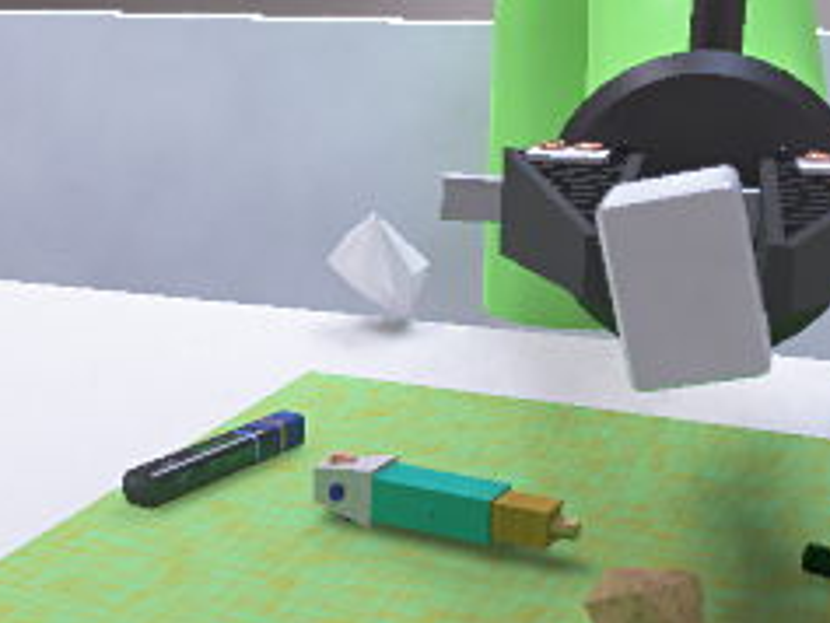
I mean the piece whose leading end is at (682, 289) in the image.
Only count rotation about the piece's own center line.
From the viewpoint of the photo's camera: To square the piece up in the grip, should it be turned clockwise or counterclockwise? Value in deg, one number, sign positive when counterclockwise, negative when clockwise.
-14

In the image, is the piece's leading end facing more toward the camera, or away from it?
toward

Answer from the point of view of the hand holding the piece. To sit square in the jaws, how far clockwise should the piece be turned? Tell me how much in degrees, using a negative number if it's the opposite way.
-14

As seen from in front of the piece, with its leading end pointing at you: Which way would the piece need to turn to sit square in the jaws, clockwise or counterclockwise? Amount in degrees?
14° clockwise

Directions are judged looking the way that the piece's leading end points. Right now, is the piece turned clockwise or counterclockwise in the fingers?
clockwise
